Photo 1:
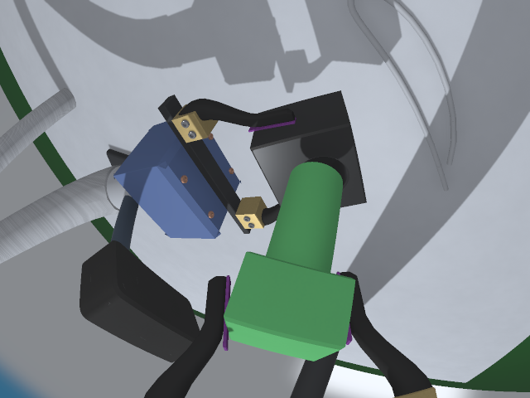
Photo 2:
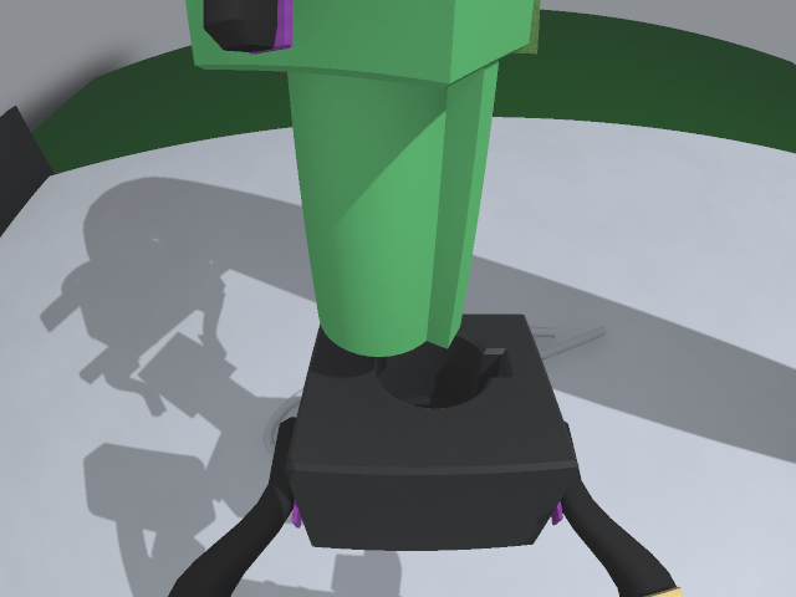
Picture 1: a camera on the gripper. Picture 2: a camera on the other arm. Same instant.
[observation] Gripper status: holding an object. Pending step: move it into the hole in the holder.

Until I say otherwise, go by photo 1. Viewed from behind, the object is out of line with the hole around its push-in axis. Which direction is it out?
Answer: Clockwise
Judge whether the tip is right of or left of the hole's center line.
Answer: left
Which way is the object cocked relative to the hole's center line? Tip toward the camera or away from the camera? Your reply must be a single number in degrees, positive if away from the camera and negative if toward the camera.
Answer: -3
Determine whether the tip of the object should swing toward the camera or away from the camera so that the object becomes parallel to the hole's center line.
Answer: away
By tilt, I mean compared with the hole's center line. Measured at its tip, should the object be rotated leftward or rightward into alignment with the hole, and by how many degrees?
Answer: Leftward, 10°
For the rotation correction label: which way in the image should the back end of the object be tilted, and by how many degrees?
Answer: Right, 10°
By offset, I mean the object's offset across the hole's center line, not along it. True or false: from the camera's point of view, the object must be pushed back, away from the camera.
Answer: True
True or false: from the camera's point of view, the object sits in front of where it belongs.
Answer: True
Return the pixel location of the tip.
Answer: (316, 181)
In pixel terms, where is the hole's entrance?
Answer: (322, 177)
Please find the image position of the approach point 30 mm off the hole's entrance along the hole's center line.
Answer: (325, 221)
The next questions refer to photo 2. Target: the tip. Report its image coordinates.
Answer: (379, 311)
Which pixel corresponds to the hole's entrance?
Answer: (432, 362)
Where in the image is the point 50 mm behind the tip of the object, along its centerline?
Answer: (376, 63)
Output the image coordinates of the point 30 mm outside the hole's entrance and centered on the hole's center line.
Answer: (441, 244)
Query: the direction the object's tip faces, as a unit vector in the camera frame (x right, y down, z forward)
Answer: [-0.02, 0.72, 0.69]
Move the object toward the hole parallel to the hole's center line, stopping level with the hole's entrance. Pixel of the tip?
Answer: (380, 364)
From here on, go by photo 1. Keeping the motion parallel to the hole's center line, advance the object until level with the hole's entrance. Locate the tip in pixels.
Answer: (315, 161)
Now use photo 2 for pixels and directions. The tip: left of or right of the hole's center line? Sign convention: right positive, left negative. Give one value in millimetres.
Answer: -11.9
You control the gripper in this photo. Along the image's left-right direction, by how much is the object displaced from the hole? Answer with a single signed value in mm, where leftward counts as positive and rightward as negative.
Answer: +11.9 mm
